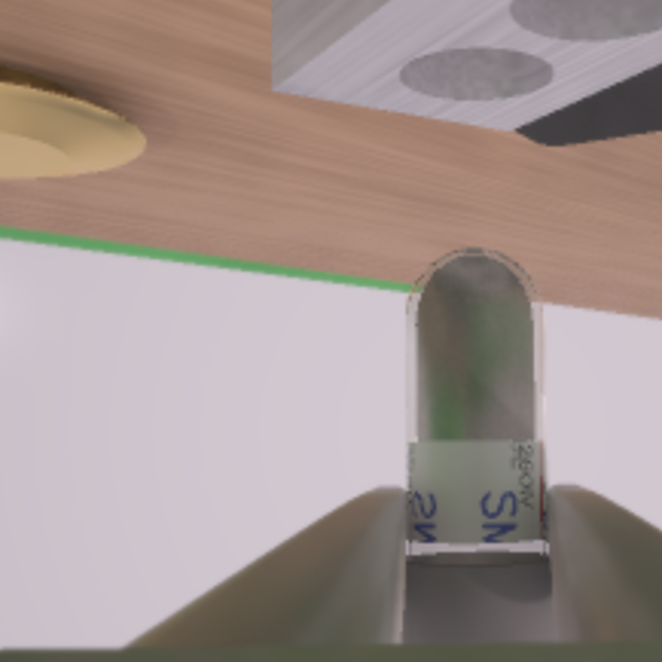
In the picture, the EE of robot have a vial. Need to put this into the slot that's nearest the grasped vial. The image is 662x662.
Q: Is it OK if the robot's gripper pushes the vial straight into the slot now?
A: Yes. It's lined up and straight, so slide it straight in.

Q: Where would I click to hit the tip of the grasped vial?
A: (473,250)

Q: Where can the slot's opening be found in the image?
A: (476,76)

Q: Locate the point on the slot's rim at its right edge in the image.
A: (554,75)

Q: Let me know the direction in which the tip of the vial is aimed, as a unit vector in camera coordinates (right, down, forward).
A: [-0.02, -1.00, 0.03]

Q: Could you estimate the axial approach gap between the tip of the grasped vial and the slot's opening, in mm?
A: 22.9 mm

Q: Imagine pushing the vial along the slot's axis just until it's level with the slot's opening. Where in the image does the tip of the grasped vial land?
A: (471,75)

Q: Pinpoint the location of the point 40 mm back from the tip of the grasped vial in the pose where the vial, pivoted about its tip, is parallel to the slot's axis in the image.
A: (477,556)
